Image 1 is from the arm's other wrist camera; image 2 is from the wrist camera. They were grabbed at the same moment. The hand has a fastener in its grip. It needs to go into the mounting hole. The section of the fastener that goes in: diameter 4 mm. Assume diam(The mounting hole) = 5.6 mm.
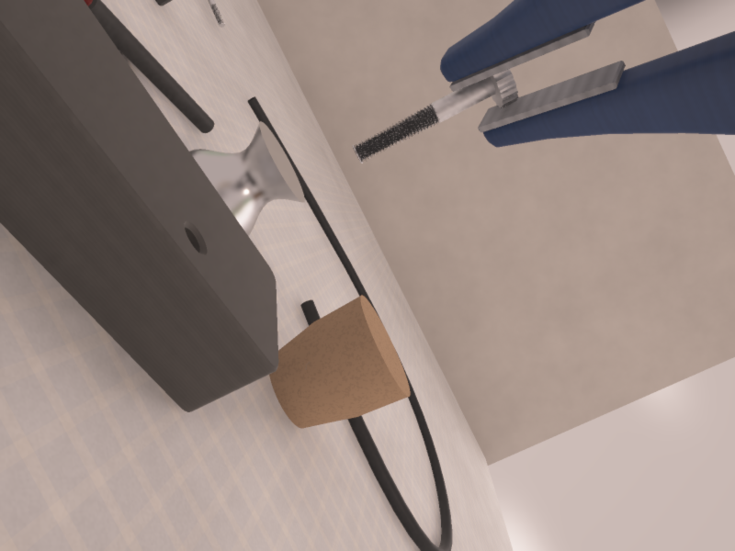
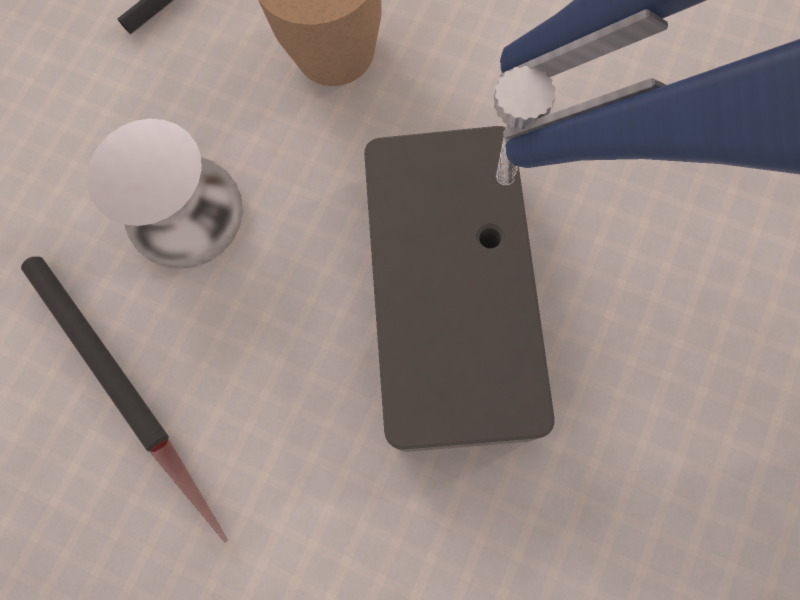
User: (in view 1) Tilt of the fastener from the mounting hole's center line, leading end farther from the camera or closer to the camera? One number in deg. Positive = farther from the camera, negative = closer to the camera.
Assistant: 0.1

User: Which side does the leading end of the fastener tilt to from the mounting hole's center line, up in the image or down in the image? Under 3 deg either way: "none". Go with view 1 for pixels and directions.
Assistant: none

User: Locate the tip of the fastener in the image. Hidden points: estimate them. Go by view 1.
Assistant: (356, 154)

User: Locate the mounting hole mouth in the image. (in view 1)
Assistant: (195, 238)

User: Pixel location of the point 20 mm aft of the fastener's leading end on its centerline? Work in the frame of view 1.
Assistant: (453, 103)

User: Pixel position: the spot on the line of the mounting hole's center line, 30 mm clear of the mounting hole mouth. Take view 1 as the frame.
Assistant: (332, 166)

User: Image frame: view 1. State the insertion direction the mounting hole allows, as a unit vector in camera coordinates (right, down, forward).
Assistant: [-0.89, 0.44, 0.11]

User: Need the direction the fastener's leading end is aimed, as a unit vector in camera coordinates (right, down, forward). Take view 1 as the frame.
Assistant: [-0.89, 0.44, 0.11]

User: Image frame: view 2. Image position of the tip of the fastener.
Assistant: (505, 176)

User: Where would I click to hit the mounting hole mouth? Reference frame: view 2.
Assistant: (490, 237)

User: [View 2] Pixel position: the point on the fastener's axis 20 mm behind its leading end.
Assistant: (517, 126)

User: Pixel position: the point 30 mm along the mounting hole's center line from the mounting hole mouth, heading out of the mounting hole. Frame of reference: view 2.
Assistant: (501, 187)

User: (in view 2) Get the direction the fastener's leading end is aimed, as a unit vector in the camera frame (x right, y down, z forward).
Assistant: [0.06, 0.25, 0.97]

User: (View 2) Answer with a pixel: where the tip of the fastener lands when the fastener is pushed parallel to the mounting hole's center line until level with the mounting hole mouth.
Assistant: (491, 237)

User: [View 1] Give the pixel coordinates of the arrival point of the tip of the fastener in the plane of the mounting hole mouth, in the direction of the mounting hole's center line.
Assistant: (195, 238)
